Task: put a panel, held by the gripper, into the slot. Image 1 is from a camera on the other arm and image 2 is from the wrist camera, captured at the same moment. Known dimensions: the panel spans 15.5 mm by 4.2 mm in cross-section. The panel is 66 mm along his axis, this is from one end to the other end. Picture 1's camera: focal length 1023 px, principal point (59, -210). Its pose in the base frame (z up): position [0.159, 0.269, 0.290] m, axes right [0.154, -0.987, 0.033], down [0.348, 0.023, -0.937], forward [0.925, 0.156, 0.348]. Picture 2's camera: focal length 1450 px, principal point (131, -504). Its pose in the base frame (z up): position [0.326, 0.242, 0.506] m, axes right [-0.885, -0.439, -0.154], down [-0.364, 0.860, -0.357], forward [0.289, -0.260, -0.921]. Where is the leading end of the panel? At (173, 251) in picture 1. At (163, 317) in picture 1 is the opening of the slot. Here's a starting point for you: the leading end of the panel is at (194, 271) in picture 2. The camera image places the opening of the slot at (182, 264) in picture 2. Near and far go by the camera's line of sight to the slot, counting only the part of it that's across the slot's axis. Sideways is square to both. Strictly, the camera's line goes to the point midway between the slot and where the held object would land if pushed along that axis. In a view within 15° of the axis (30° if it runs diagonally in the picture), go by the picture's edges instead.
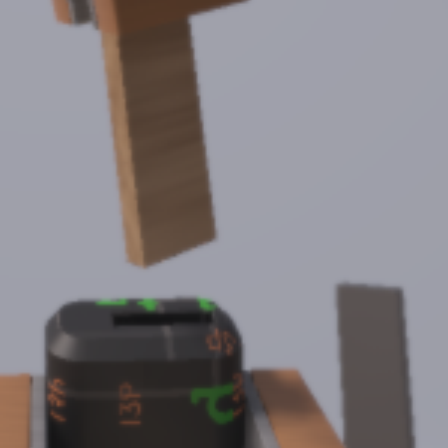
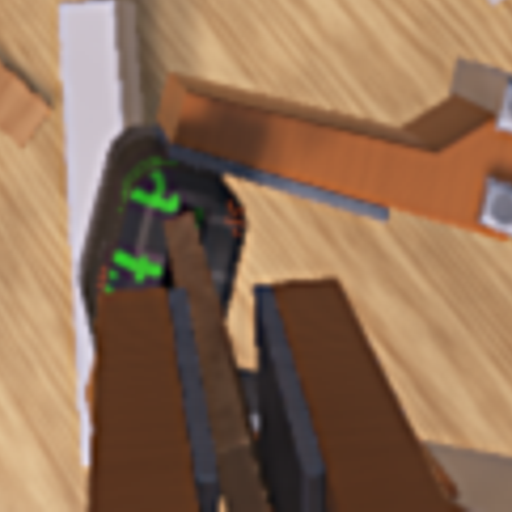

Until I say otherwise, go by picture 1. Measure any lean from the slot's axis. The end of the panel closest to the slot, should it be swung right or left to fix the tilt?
It should be swung left.

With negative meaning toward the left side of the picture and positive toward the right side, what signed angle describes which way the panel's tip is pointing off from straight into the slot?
+6°

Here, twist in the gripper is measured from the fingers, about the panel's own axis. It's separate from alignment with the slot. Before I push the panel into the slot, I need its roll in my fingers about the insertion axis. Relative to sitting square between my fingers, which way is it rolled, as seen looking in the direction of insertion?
Counterclockwise

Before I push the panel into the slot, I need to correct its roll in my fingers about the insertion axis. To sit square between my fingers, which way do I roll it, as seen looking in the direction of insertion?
Clockwise

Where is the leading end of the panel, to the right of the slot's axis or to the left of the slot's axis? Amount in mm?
right, 1.6 mm

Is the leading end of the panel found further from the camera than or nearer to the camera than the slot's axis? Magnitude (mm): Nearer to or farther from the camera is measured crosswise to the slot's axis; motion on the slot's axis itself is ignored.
further, 0.2 mm

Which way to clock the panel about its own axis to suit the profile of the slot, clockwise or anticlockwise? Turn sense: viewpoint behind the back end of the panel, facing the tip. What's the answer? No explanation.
clockwise

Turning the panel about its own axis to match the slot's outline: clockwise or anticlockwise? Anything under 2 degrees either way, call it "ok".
clockwise
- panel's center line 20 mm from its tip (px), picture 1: (157, 122)
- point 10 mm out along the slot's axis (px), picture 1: (162, 252)
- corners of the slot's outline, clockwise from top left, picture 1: (112, 312), (211, 309), (216, 322), (115, 325)
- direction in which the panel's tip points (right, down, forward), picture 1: [0.11, 0.99, -0.10]
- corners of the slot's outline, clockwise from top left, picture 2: (180, 203), (210, 211), (183, 327), (153, 318)
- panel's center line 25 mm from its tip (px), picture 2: (212, 347)
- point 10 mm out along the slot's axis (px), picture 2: (191, 284)
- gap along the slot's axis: 10.1 mm
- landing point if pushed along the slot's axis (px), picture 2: (184, 252)
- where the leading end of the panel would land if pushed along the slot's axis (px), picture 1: (174, 317)

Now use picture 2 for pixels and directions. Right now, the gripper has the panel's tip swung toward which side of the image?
Right

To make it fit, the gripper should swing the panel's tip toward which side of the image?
Left
